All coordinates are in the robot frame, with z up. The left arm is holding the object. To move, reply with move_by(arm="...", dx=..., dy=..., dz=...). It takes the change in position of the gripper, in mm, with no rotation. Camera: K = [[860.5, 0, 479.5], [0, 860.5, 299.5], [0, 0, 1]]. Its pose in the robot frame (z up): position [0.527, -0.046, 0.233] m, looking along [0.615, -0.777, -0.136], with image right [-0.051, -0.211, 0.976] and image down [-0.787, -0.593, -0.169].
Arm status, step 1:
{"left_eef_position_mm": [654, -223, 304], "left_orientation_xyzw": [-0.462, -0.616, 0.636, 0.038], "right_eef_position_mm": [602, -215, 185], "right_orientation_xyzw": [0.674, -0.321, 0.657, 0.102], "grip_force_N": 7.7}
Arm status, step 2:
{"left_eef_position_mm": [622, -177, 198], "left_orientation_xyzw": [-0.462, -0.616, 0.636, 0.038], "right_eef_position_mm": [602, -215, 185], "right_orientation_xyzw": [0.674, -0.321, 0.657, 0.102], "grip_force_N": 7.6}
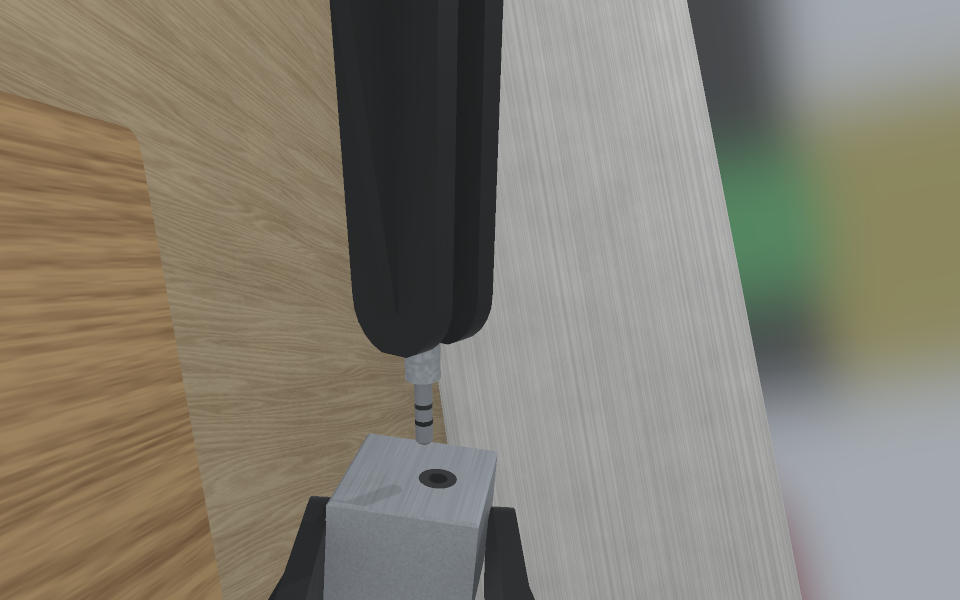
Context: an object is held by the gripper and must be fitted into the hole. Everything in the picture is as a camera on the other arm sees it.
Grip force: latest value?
7.6 N
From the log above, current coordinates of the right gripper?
[602, -215, 185]
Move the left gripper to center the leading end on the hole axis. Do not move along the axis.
move_by(arm="left", dx=0, dy=-1, dz=3)
